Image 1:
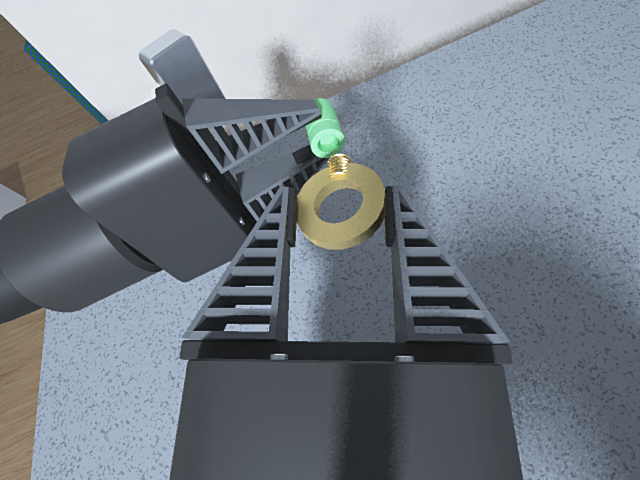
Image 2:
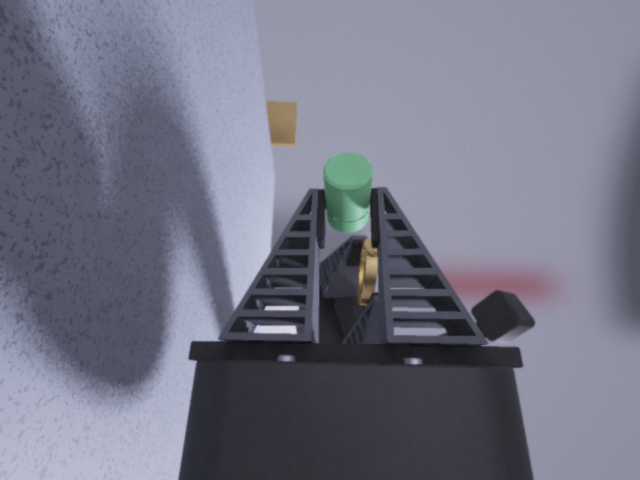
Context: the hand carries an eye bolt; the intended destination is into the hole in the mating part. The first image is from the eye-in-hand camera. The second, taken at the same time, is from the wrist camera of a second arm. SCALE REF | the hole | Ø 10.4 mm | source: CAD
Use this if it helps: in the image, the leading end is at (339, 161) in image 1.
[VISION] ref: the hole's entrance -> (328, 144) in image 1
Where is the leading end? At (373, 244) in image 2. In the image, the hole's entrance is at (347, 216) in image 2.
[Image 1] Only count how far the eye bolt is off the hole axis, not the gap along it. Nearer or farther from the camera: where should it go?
farther
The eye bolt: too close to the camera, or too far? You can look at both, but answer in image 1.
Too close
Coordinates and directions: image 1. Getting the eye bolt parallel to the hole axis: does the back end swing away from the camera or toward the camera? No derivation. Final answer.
Toward
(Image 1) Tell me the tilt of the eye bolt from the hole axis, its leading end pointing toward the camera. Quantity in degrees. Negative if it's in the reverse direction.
6
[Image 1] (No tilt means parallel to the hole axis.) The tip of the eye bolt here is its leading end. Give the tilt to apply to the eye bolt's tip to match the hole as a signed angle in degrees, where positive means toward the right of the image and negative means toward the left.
-14°
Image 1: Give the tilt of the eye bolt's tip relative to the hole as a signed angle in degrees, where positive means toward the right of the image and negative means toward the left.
+14°
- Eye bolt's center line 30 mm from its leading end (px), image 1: (340, 223)
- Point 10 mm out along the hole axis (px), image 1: (332, 157)
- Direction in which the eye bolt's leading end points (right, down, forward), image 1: [0.02, -0.88, 0.47]
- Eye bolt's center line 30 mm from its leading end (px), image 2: (364, 280)
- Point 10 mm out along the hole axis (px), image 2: (347, 228)
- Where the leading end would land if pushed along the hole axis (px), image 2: (378, 210)
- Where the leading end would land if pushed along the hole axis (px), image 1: (326, 121)
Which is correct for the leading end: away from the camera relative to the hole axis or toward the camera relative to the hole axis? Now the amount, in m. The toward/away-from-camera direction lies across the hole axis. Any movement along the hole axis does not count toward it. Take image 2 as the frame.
Away, 0.0041 m
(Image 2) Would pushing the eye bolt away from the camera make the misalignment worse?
Yes
